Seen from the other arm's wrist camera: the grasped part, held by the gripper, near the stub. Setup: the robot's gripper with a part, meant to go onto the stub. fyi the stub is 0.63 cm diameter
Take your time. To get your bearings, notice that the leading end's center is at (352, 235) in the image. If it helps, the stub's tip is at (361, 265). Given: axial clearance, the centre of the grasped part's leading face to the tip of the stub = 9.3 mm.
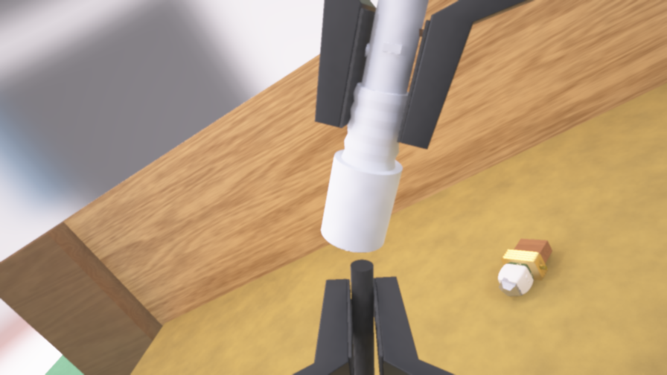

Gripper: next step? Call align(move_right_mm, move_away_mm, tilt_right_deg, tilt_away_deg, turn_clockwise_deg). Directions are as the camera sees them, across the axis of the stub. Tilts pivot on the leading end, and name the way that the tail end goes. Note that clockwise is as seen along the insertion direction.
align(2.3, 0.4, -12, 3, 0)

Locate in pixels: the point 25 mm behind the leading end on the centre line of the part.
(371, 145)

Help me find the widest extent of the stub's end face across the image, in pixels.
23

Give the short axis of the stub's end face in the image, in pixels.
12

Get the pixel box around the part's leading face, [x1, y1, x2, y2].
[321, 219, 383, 253]

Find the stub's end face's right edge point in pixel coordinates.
(373, 265)

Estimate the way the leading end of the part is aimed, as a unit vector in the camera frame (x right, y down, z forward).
[-0.17, 0.91, 0.39]

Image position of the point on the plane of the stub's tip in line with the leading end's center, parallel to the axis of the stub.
(353, 266)
